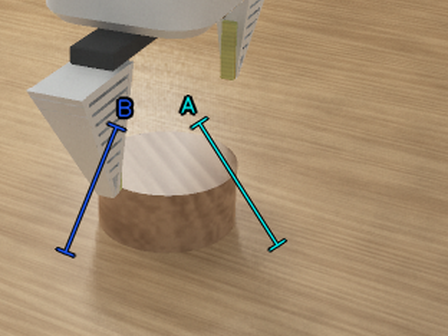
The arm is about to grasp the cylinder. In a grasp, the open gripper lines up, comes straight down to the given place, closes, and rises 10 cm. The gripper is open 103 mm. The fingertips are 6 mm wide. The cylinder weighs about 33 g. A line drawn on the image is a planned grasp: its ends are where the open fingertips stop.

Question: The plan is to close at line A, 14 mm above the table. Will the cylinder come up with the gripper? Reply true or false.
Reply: false
